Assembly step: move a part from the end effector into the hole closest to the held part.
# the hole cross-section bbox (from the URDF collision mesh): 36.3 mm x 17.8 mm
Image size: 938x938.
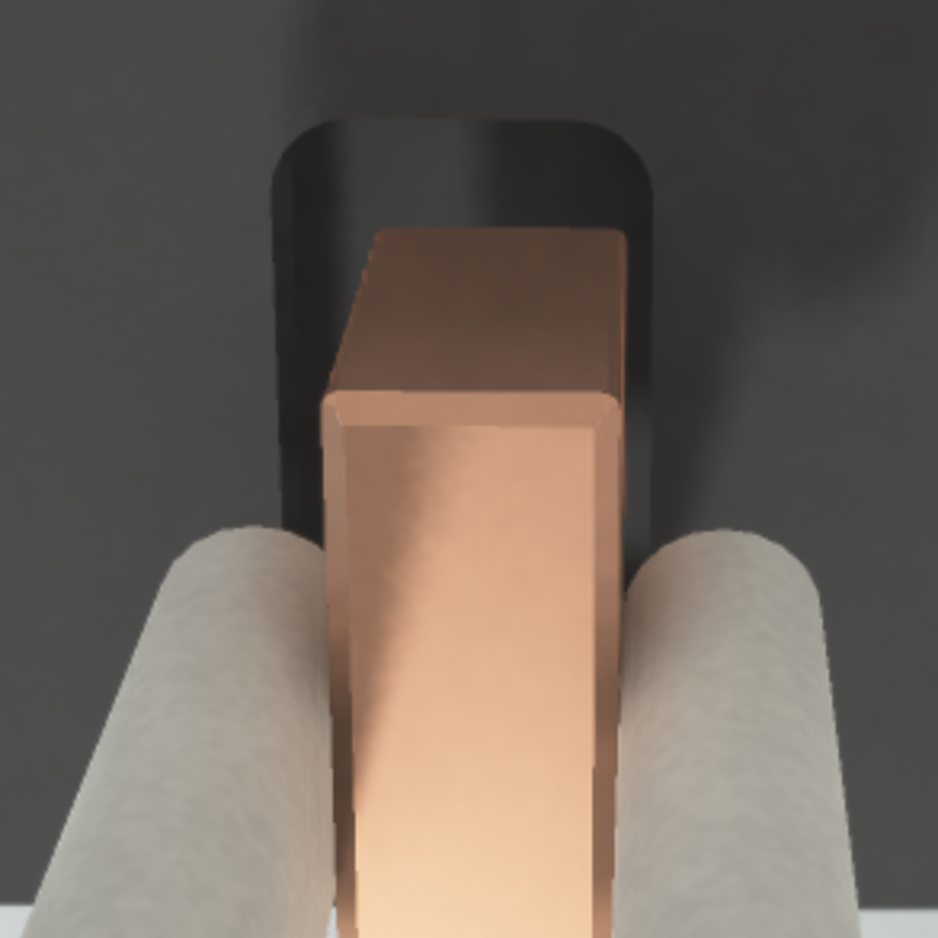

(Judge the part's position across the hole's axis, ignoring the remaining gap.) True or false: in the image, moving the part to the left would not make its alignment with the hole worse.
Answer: True
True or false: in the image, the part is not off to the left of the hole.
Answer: True
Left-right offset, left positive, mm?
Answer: -2.1 mm
